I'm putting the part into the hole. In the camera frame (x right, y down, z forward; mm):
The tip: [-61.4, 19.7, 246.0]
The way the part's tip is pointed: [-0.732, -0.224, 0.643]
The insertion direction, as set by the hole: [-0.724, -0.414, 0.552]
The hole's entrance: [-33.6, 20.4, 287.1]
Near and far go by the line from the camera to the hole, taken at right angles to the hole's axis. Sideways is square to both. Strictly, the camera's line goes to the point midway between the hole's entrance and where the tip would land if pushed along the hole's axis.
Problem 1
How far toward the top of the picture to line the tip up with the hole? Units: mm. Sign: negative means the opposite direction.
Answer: 22.3
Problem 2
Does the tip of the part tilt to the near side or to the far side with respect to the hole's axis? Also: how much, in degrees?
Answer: far side, 9°
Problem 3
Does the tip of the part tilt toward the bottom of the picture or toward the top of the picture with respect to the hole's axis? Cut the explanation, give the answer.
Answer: down
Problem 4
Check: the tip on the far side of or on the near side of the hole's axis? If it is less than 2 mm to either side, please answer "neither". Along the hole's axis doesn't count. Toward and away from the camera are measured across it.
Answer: near side
